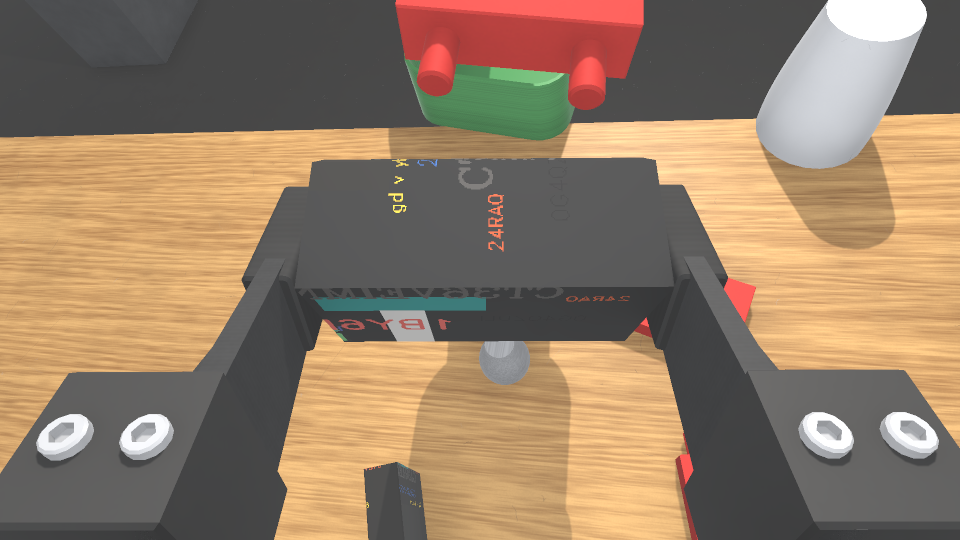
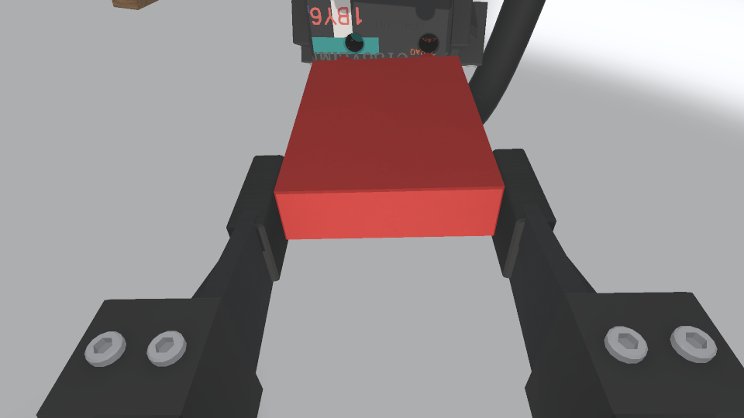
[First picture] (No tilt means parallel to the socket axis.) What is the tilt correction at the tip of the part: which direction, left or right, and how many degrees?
Right, 7°

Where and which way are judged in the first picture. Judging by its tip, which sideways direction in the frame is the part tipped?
Left

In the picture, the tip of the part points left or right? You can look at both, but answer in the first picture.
left
